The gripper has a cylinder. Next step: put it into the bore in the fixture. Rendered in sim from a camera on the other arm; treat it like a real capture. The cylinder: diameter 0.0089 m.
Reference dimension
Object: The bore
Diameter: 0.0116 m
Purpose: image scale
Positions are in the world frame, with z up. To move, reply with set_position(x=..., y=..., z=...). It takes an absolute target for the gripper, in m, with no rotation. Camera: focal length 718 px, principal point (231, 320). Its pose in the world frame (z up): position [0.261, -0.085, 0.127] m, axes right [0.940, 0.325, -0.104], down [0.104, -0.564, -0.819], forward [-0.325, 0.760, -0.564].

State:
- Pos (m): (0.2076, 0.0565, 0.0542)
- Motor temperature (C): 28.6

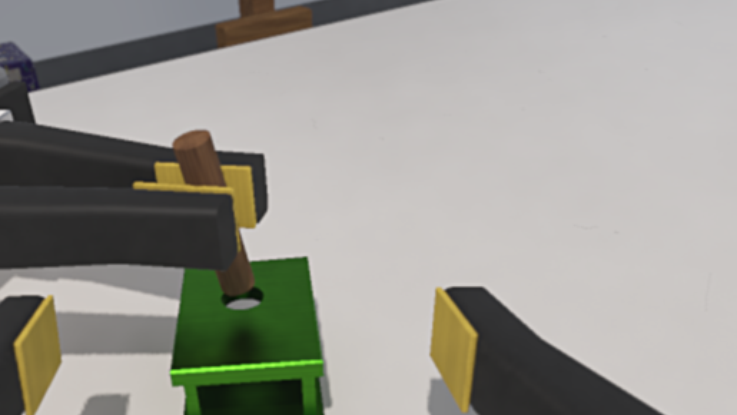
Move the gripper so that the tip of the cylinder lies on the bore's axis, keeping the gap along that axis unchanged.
set_position(x=0.2065, y=0.0612, z=0.0542)
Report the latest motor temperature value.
28.6 C
